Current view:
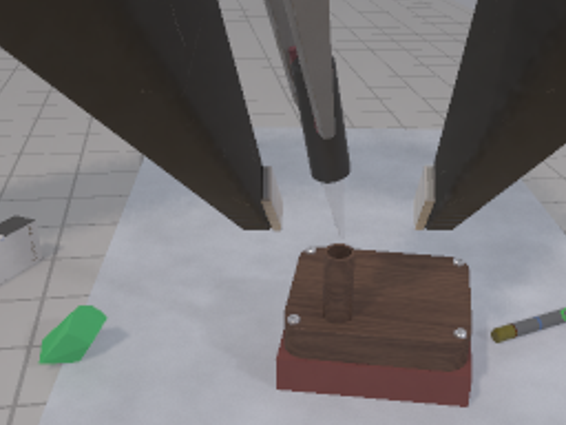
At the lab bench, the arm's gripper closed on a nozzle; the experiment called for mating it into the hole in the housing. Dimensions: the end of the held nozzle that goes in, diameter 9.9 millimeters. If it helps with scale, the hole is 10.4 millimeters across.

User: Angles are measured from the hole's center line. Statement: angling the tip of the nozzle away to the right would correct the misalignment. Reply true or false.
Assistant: false
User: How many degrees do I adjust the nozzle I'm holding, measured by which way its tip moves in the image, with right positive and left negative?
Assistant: -9°
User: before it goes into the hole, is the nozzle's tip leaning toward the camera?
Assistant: no
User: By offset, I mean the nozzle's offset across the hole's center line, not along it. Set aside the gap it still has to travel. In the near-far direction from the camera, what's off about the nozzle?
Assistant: It's too near the camera.
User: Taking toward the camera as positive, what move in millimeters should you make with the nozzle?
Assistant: -3.6 mm
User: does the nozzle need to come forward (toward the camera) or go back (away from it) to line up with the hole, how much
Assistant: back, 3.6 mm
